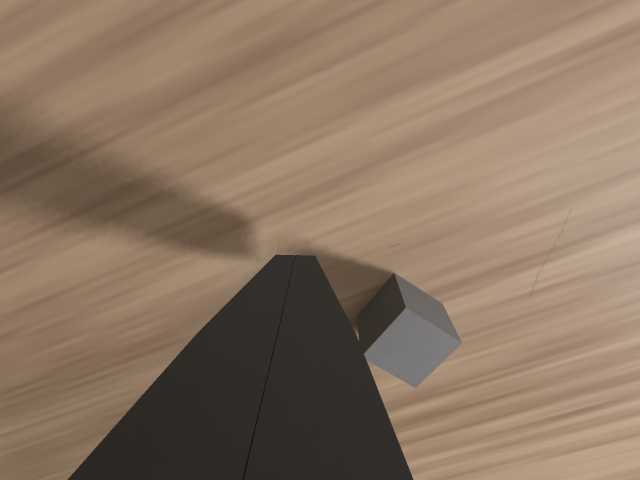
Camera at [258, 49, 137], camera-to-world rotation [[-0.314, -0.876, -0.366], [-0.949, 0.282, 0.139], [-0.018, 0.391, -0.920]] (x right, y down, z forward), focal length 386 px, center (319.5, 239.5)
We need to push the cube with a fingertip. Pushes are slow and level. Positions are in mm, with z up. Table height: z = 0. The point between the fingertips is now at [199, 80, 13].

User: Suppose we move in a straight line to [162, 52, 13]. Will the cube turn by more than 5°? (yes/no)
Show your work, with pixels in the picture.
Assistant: The push goes from [295, 273] to [394, 335].
In the picture, it goes mostly right.
The center of mass is at [404, 328].
The push's line passes below the center of mass.
Pushing right, below the center of mass, turns it counterclockwise.
Answer: yes

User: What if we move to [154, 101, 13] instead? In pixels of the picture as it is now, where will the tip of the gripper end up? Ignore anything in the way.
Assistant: [282, 380]

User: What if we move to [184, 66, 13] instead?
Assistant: [344, 298]

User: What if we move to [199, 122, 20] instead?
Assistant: [183, 314]

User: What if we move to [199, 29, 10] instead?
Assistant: [433, 230]

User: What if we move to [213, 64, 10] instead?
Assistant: [325, 222]
